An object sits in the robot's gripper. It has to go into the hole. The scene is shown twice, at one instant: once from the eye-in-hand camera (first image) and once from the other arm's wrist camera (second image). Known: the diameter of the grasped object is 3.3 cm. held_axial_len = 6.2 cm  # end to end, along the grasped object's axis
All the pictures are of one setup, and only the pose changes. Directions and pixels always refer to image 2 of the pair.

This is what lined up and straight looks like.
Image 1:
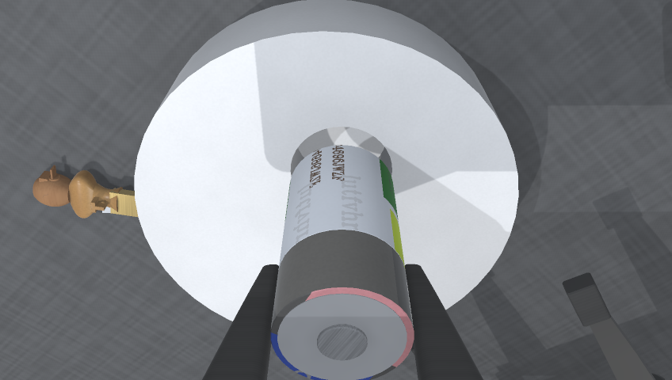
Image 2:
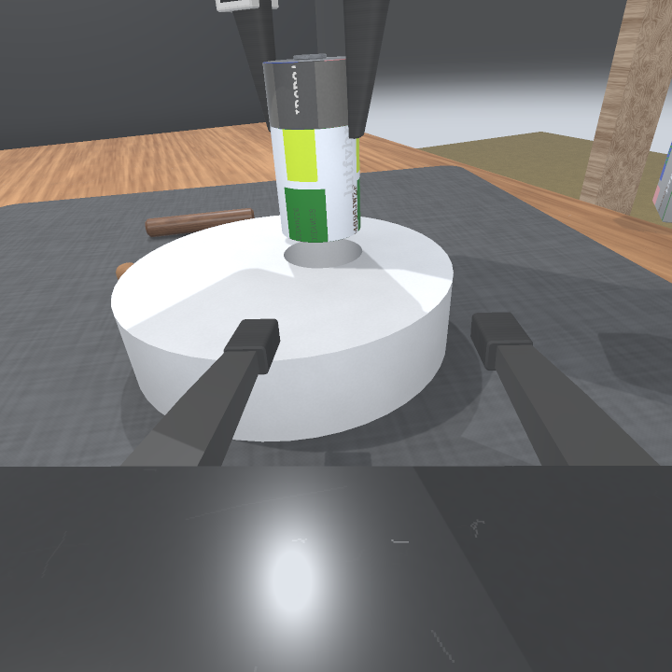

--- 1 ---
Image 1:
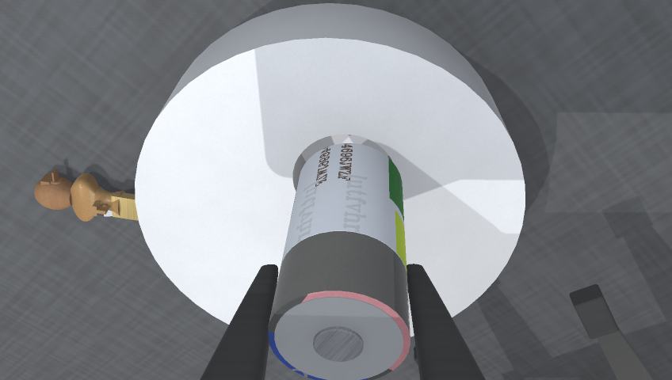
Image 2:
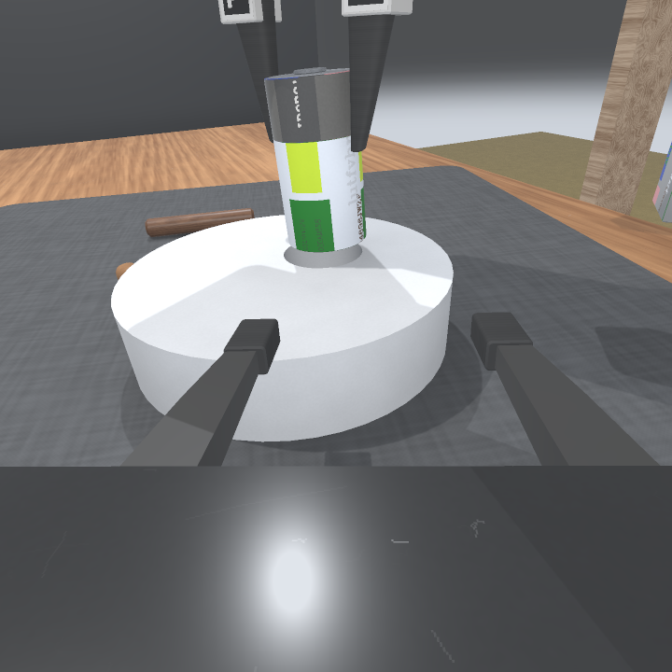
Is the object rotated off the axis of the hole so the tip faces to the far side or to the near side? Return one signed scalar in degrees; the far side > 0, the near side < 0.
-1
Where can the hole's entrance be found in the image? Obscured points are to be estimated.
[322, 251]
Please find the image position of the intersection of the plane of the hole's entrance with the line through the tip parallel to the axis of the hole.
[328, 251]
